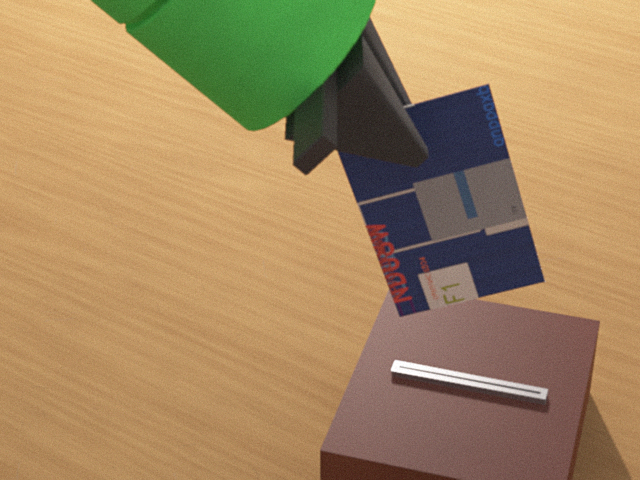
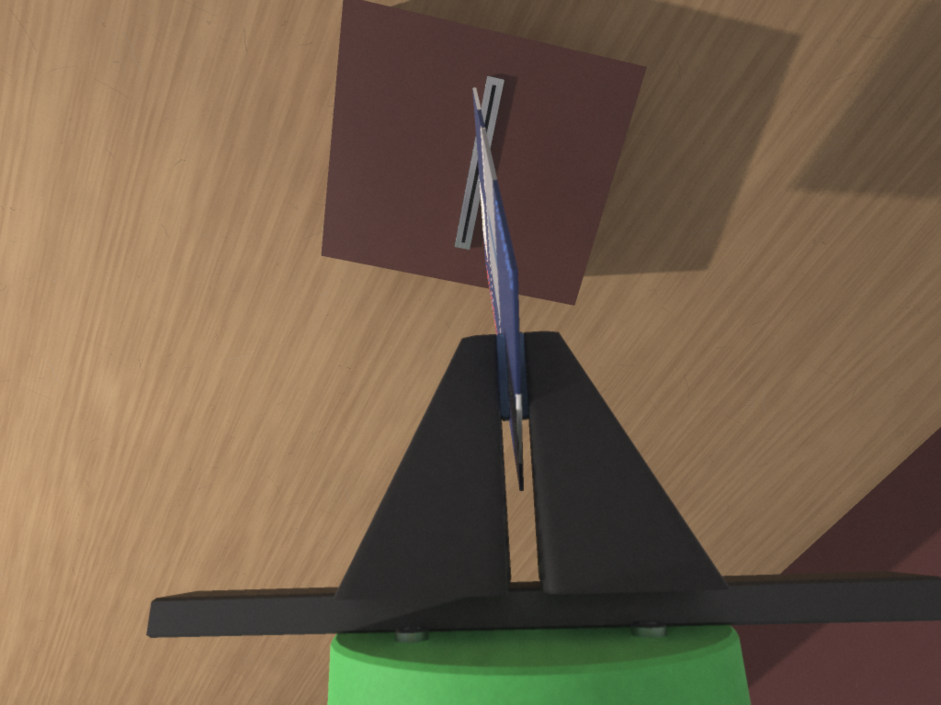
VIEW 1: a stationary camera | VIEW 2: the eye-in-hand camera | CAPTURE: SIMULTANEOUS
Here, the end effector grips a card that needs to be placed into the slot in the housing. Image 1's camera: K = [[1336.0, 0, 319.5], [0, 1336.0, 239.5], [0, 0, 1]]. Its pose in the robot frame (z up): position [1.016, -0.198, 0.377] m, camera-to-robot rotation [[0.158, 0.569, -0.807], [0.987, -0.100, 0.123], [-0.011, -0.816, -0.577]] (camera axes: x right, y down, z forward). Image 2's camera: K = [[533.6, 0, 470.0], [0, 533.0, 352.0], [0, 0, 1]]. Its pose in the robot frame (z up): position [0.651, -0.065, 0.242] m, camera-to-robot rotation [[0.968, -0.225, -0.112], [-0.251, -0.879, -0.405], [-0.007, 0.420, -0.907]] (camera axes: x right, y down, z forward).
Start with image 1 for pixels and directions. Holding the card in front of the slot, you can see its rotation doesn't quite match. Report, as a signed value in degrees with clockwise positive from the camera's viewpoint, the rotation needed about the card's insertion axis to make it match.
+17 degrees

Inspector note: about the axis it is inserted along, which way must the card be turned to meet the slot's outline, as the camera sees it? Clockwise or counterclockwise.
clockwise

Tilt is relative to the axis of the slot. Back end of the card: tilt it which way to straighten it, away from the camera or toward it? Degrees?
Away from the camera, 5°

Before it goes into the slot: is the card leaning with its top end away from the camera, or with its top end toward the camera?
toward

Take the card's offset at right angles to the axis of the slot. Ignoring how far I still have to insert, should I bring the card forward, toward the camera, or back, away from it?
I should bring it back.

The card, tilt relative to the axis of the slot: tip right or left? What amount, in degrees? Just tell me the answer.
17° right

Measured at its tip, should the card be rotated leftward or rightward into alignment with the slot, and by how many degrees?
Leftward, 17°

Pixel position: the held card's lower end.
(471,299)

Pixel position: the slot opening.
(468,379)

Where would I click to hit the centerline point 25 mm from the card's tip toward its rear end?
(454,247)

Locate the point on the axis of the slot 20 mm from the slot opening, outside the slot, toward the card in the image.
(471,338)

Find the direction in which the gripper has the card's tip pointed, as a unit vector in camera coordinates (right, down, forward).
[0.31, 0.75, 0.58]

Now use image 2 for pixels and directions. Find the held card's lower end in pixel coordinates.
(481,186)

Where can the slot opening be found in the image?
(477,168)

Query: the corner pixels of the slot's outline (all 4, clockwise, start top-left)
(491,87), (495,88), (465,240), (461,239)

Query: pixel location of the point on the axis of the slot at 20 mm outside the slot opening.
(478,175)

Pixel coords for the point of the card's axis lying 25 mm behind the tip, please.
(488,228)

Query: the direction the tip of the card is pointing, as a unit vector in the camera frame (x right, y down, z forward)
[-0.06, -0.67, 0.74]

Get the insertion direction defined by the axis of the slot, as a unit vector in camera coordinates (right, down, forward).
[0.01, -0.42, 0.91]

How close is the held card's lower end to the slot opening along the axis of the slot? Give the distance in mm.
38.9 mm

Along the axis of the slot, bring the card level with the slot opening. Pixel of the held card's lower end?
(480,171)

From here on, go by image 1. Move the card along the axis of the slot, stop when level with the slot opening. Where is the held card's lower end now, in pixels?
(466,380)
